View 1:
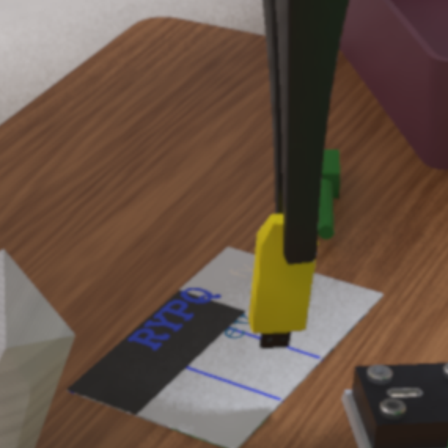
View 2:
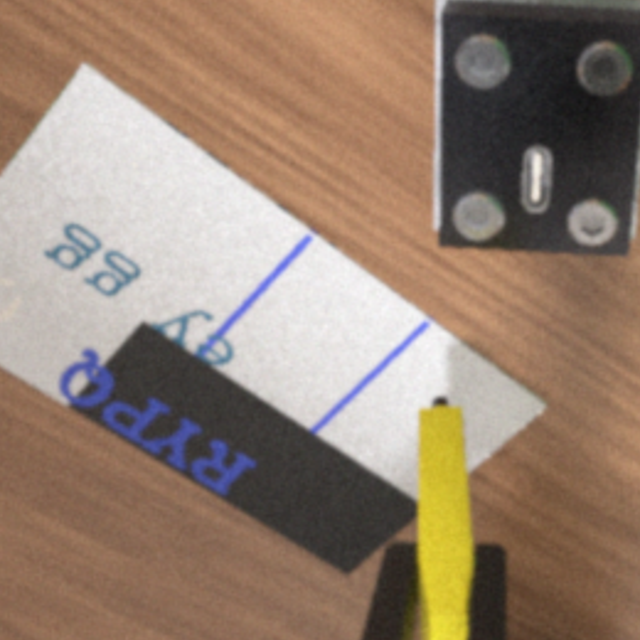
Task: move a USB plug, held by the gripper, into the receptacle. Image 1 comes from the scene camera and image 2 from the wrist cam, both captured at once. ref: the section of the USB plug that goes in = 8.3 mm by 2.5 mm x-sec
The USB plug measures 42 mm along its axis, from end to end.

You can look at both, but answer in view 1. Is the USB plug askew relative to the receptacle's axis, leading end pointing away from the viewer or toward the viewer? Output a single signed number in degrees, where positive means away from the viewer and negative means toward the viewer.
+7
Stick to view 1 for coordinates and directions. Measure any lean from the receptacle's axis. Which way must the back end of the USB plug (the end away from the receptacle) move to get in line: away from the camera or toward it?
Away from the camera
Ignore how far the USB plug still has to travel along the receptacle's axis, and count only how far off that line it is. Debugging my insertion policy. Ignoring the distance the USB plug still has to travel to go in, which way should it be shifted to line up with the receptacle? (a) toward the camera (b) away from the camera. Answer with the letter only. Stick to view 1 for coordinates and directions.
a
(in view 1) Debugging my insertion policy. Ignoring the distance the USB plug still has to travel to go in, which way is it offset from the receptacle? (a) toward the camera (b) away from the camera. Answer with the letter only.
b
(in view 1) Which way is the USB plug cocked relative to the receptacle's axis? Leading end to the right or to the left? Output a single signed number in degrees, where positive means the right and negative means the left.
-2
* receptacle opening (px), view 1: (404, 392)
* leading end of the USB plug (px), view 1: (274, 345)
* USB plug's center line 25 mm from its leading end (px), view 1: (283, 271)
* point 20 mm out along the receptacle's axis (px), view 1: (413, 329)
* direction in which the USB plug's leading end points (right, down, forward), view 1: [-0.09, 0.77, 0.64]
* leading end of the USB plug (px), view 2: (440, 419)
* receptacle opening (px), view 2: (536, 179)
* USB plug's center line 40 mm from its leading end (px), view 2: (448, 634)
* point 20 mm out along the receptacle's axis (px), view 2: (533, 242)
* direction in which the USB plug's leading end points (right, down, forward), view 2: [-0.13, -0.45, 0.88]
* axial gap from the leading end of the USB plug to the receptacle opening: 8 mm
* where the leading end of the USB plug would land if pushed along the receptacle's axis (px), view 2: (445, 387)
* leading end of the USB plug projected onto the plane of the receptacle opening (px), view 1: (271, 371)
